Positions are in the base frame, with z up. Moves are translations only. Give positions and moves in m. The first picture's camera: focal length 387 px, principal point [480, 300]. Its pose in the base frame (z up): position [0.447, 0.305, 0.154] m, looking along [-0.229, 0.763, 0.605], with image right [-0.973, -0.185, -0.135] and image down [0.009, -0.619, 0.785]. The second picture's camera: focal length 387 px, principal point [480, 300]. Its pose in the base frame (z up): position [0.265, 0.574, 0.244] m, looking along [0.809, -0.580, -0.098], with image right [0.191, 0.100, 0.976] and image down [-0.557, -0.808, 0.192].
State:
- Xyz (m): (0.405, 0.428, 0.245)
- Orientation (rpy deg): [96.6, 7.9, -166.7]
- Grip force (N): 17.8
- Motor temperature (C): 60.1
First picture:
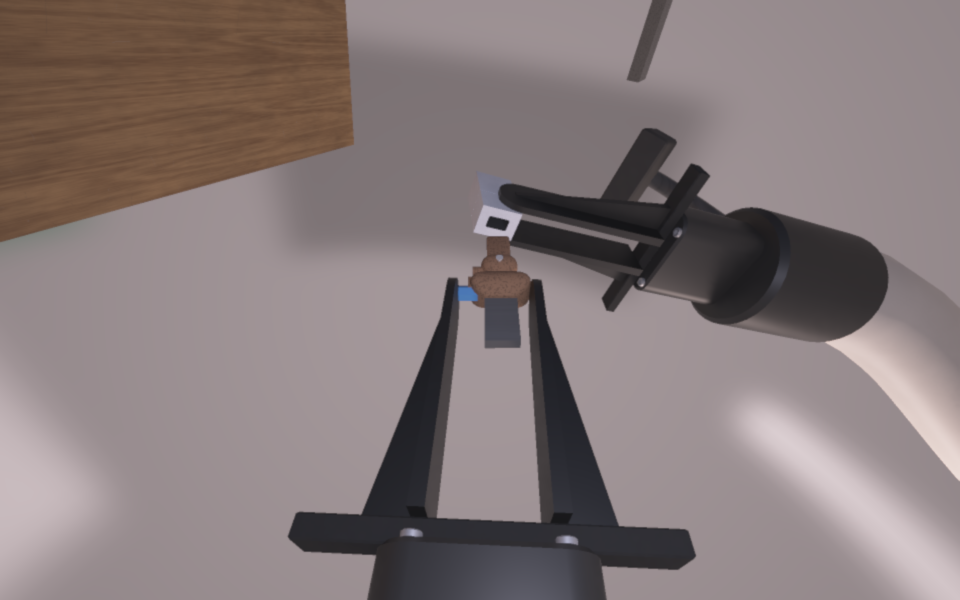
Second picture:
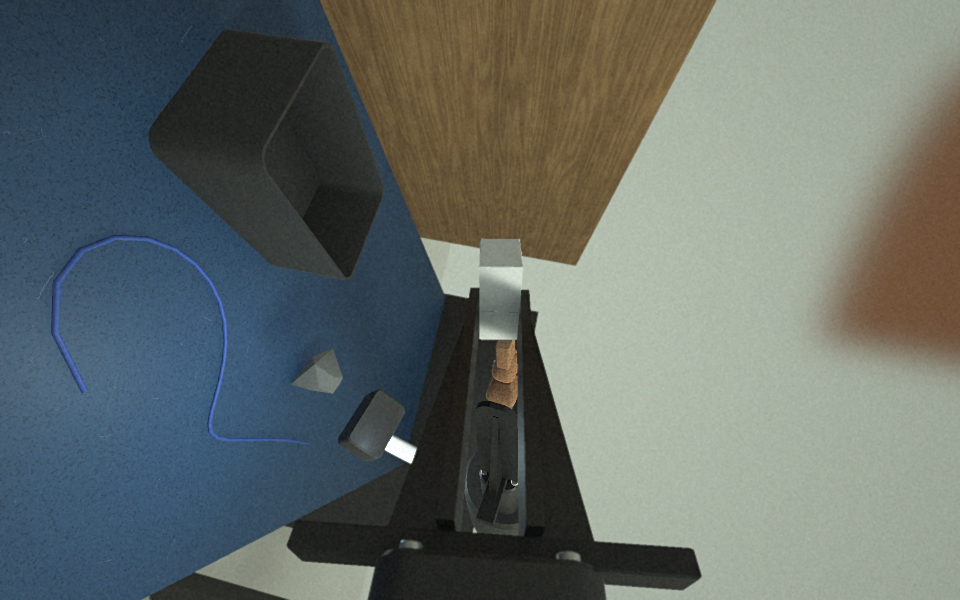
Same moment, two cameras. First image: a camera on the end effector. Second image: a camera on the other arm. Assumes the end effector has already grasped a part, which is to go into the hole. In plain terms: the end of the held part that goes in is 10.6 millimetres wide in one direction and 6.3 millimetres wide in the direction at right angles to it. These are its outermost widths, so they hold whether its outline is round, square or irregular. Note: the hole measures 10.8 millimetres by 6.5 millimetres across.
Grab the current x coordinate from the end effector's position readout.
0.405 m

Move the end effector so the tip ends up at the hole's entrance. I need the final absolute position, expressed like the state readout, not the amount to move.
(0.404, 0.437, 0.241)

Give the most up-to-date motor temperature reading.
60.1 C
